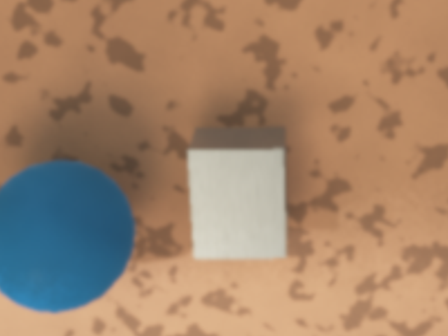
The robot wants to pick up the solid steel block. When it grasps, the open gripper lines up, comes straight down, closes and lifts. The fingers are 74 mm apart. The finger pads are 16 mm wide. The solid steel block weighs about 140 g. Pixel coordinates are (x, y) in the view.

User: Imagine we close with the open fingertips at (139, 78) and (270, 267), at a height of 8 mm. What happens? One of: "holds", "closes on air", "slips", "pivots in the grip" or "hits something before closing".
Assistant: holds
